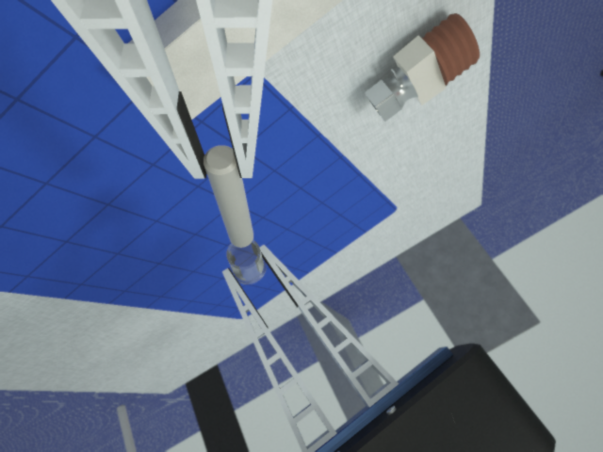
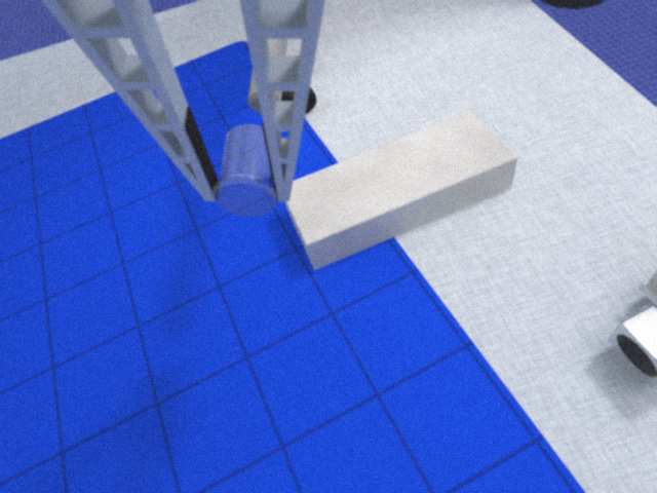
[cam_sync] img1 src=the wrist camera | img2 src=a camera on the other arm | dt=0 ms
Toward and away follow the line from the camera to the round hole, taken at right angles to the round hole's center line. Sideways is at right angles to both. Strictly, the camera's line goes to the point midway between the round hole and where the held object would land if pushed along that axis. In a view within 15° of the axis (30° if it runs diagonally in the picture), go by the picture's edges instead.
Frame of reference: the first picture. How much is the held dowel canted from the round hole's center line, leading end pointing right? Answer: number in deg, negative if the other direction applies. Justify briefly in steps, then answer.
Leading end at (241, 237)
50 mm back along its center line: (229, 192)
If it were straight, that would be at (226, 192)
The difference has a component of 2.5 px right
At about 2.49 px/mm, that's 2.5 / 2.49 = 1.0 mm
Its rear end leans asin(1.0 / 50) = 1° that way, so its leading end points left
Answer: -1

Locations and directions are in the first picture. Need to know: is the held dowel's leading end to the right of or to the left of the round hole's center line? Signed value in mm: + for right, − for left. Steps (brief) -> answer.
Leading end at (241, 237), round hole at (243, 253)
Gap along the axis ≈ 18.6 mm
Pushed straight in, it lands at (245, 249)
Its miss has a component of 3.4 px right
Scale that way ≈ 1.86 px/mm
Offset = 3.4 / 1.86 = 1.8 mm
Answer: 1.8

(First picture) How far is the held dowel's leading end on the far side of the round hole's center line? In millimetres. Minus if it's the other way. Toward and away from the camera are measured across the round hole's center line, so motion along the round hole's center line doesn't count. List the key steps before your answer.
The first picture: leading end at (241, 237), round hole at (243, 253)
The second picture: leading end at (263, 106), round hole at (252, 142)
Let g be the gap along the axis, d the offset away from the first picture's camera, and s the offset to the right in the first picture
s ≈ 1.9 mm
In the first picture it looks 8.0 mm out along the axis: 0.35 g + 0.94 d - 0.01 s = 8.0
In the second picture it looks 13.8 mm out along the axis: 0.77 g - 0.57 d + 0.29 s = 13.8
Solving: g = 18.4 mm, d = 1.7 mm
Answer: 1.7

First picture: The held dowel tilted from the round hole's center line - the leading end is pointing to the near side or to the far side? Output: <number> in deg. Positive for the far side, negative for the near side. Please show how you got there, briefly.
If it were straight, the held dowel would be seen about 23° from end-on
It's seen about 22° from end-on
Its rear end leans 23 - 22 = 1° to the near side, so its leading end points to the far side
Answer: 1
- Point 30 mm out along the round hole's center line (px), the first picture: (236, 232)
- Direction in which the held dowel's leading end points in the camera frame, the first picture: [-0.02, 0.41, 0.91]
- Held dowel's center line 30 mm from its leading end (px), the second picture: (271, 50)
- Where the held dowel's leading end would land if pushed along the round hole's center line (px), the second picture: (259, 144)
